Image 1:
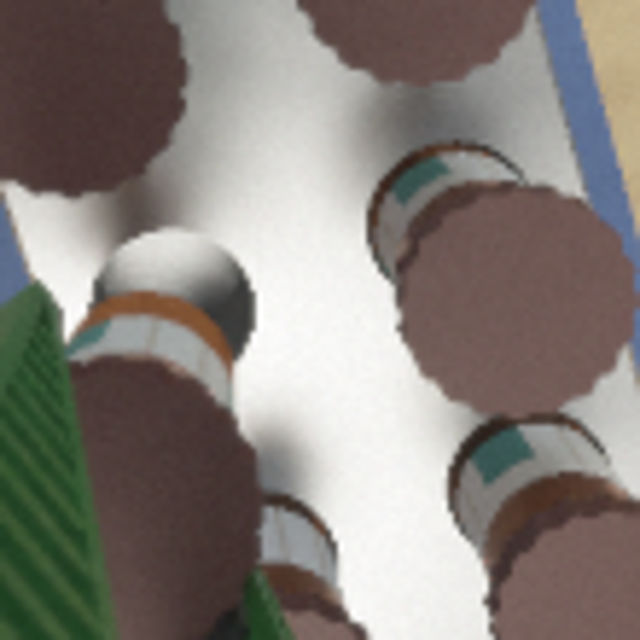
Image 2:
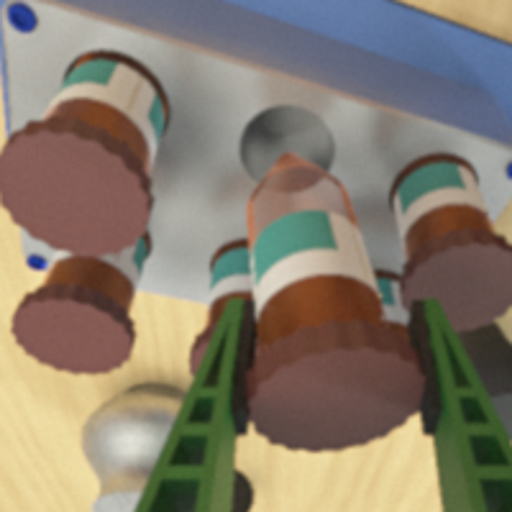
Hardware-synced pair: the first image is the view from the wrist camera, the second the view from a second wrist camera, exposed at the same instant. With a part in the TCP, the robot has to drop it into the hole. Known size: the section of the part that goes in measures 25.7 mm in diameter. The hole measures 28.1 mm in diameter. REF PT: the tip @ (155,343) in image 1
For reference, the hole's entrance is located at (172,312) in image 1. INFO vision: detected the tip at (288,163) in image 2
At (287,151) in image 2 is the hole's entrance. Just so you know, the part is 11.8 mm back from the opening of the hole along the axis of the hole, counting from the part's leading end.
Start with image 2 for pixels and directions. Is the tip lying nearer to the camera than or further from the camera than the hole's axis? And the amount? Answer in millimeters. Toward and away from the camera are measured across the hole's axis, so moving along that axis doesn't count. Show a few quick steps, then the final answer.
Image 2: tip at (288,163), hole at (287,151)
Image 1: tip at (155,343), hole at (172,312)
Let g be the gap along the axis, d the offset away from image 2's camera, and s the offset to the right in image 2
s ≈ 0.4 mm
In image 2 it looks 3.0 mm out along the axis: 0.5 g + 0.87 d = 3.0
In image 1 it looks 4.7 mm out along the axis: 0.3 g - 0.48 d - 0.83 s = 4.7
Solving: g = 11.6 mm, d = -3.2 mm
=> Nearer, 3.2 mm

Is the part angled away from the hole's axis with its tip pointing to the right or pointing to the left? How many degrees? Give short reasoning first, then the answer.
Tip at (288,163)
50 mm back along its center line: (314,288)
If it were straight, that would be at (287,289)
The difference has a component of 26.1 px to the right
At about 4.67 px/mm, that's 26.1 / 4.67 = 5.6 mm
Its back end leans asin(5.6 / 50) = 6° that way, so its tip points to the left
=> Left, 6°
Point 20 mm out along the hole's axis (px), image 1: (175,351)
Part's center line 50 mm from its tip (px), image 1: (132,433)
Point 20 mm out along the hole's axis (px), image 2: (286,190)
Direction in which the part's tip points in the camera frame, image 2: [-0.14, -0.74, 0.66]
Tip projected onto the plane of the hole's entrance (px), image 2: (289,141)
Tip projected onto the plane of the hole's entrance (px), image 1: (154,320)

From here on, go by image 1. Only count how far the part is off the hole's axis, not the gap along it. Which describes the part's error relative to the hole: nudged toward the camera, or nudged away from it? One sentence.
It's nudged away from the camera.
